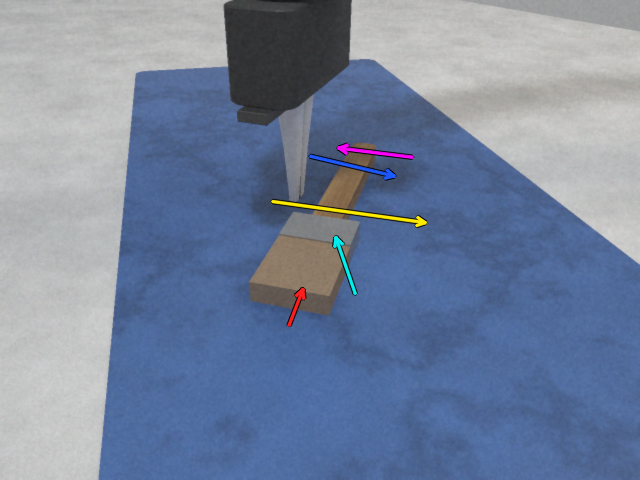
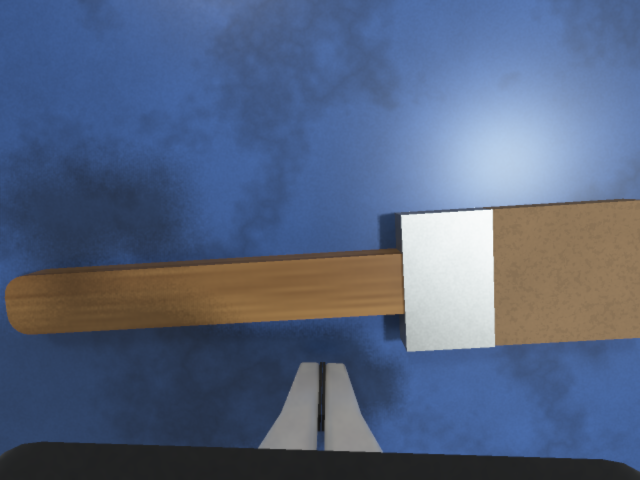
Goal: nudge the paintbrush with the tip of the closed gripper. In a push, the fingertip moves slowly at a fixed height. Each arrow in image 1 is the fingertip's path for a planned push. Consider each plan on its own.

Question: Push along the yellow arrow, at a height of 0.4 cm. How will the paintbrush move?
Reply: It slides, and turns clockwise by about 40° (seen from above).

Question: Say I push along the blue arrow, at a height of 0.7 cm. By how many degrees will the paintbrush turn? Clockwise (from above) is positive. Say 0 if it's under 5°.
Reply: 20

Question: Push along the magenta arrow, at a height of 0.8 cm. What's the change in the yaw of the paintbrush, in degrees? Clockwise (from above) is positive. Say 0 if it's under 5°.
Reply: -13
